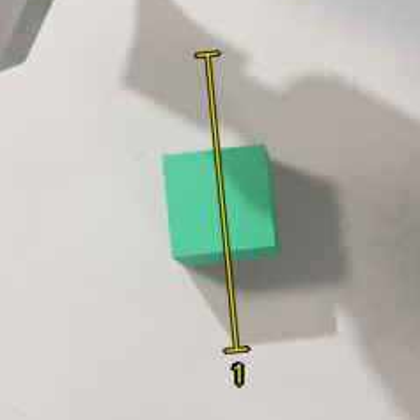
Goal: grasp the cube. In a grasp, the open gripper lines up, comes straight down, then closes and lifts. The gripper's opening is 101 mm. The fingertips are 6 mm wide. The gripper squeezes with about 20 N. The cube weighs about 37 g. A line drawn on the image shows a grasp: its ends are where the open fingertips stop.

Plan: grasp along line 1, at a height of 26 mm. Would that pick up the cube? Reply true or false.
true
